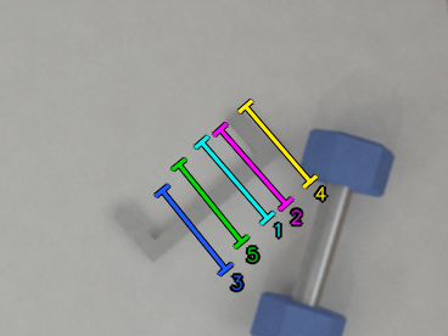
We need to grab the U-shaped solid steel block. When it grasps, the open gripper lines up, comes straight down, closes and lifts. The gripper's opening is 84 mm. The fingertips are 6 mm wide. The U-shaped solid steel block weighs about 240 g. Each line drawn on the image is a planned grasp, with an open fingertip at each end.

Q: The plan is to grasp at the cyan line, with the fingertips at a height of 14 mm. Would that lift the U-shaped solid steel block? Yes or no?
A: No
